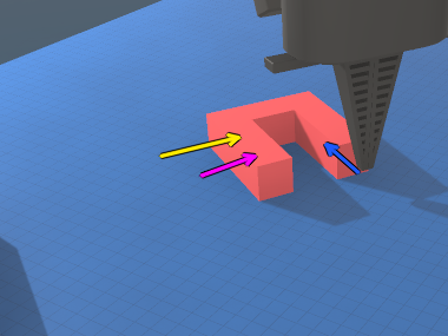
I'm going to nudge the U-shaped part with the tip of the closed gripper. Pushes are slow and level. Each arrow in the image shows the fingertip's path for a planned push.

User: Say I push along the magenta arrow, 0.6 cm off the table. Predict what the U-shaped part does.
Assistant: It slides along with almost no turn.

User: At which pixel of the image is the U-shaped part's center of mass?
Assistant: [282, 139]

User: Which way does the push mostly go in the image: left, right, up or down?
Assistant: right

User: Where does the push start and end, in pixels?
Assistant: From [202, 175] to [254, 156]
